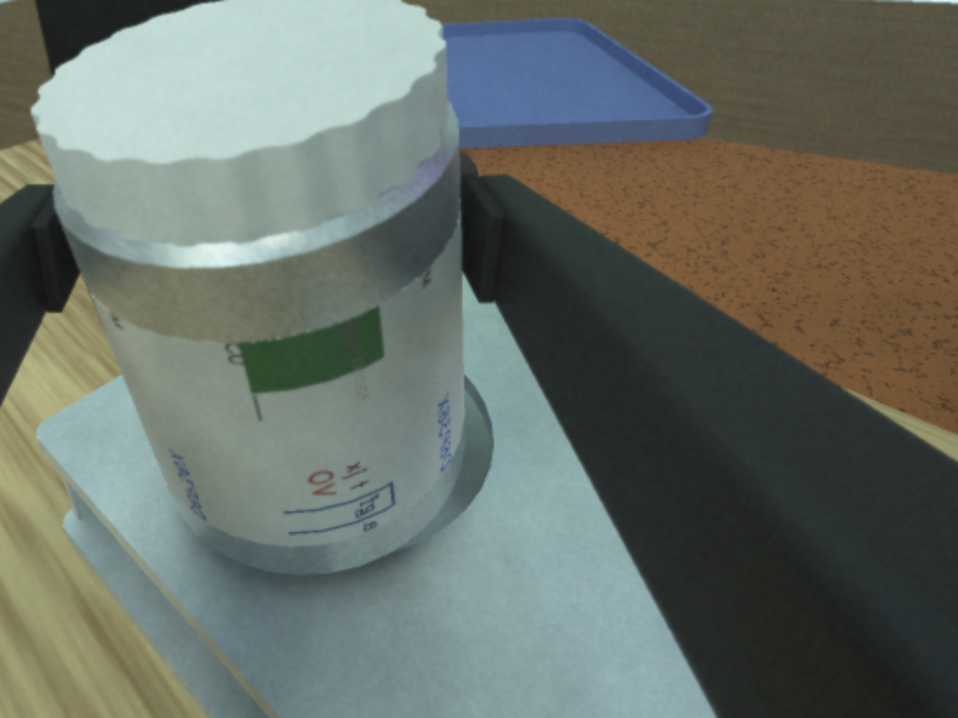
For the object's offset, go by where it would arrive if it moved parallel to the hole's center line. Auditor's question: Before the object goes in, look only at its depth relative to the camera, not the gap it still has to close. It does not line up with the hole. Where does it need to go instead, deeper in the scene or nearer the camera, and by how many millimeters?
Deeper in the scene, 8.2 mm
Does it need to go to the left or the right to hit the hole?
right
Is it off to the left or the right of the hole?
left
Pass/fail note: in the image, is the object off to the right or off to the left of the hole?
Off to the left
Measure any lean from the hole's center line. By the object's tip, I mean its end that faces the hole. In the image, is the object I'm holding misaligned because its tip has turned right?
Yes
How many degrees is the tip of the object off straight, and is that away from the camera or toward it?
6.0°, away from the camera
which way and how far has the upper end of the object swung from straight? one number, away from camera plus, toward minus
-6.0°
